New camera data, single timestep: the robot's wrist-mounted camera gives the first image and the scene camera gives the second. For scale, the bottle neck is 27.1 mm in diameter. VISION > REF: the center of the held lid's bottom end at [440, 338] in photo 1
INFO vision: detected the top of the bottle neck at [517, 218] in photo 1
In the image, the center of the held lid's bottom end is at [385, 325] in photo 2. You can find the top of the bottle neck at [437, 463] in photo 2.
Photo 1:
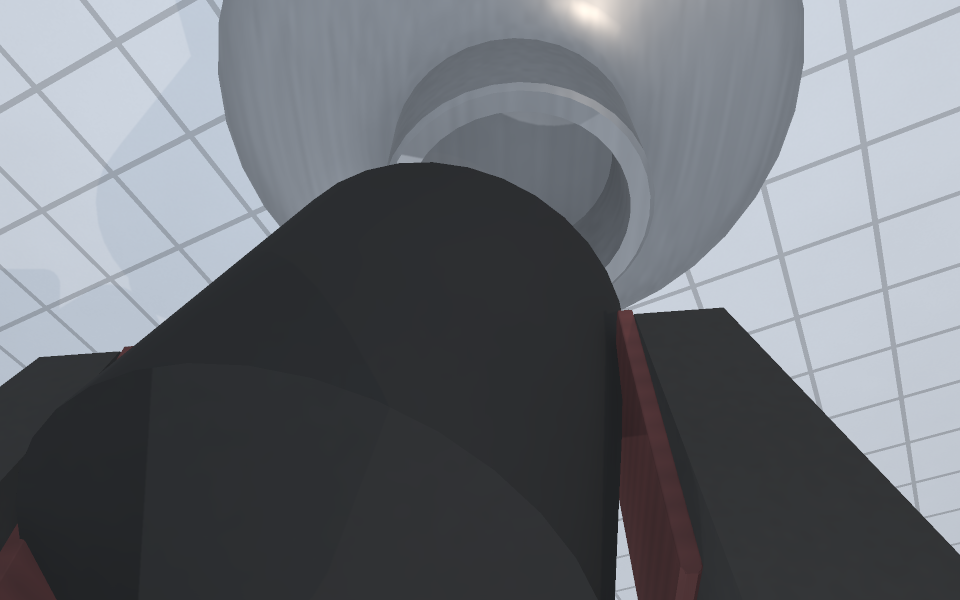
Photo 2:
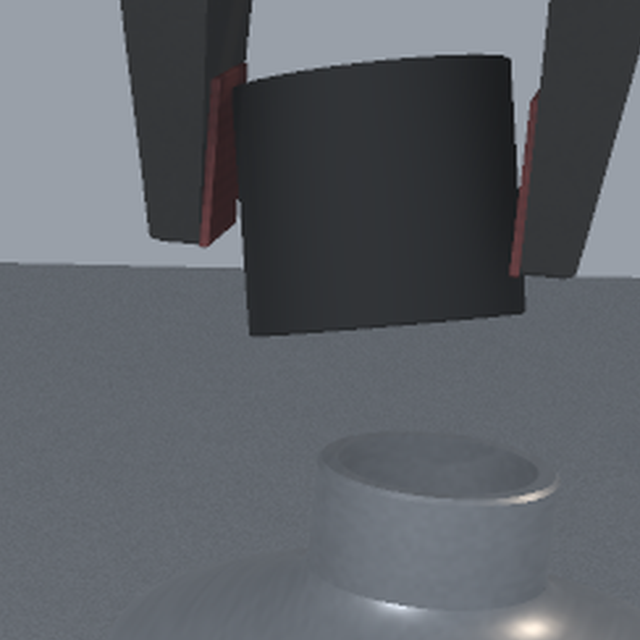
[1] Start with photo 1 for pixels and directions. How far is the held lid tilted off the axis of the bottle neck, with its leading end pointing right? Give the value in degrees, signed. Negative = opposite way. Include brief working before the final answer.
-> Leading end at [440, 338]
20 mm back along its center line: [352, 514]
If it were straight, that would be at [425, 558]
The difference has a component of 68.9 px left
At about 16.93 px/mm, that's 68.9 / 16.93 = 4.1 mm
Its back end leans asin(4.1 / 20) = 12° that way, so its leading end points right
So: 12
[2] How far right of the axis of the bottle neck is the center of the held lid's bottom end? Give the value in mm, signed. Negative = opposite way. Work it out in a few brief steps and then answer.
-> Leading end at [440, 338], bottle neck at [517, 218]
Gap along the axis ≈ 15.6 mm
Pushed straight on, it lands at [447, 236]
Its miss has a component of 70.1 px left
Scale that way ≈ 10.03 px/mm
Offset = 70.1 / 10.03 = 7.0 mm
So: -7.0
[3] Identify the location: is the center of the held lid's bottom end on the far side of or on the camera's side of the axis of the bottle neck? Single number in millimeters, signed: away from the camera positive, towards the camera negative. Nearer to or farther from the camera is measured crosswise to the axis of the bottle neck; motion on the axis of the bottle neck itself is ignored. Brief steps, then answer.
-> Photo 1: leading end at [440, 338], bottle neck at [517, 218]
Photo 2: leading end at [385, 325], bottle neck at [437, 463]
Let g be the gap along the axis, d the offset away from photo 1's camera, and s the offset to the right in photo 1
s ≈ -7.0 mm
In photo 1 it looks 9.3 mm out along the axis: 0.52 g + 0.85 d + 0.08 s = 9.3
In photo 2 it looks 14.7 mm out along the axis: 0.96 g - 0.28 d - 0.05 s = 14.7
Solving: g = 15.6 mm, d = 2.1 mm
So: 2.1
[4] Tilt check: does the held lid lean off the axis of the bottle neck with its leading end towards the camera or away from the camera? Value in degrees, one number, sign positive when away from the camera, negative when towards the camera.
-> 10
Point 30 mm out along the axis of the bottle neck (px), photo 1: [537, 461]
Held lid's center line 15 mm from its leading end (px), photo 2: [376, 189]
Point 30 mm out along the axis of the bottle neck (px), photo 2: [467, 199]
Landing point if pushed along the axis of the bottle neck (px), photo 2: [372, 459]
